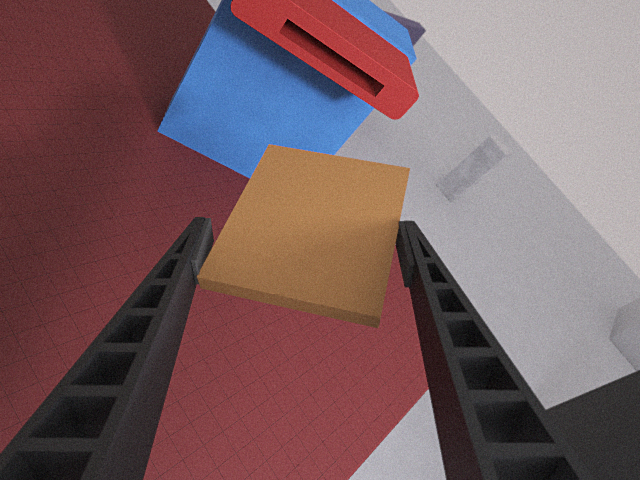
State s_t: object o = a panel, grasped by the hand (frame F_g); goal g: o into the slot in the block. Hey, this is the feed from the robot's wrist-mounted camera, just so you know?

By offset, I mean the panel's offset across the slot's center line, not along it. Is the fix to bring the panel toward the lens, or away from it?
Toward the lens, 9.5 mm.
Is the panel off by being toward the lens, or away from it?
Away from the lens, 9.5 mm.
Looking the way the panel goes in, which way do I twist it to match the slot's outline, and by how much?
Clockwise, 33.4°
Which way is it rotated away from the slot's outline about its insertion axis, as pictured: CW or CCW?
CCW
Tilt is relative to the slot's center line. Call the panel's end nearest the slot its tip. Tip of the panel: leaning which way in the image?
Right
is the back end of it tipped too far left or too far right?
left
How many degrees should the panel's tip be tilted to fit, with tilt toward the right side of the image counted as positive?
-14.3°
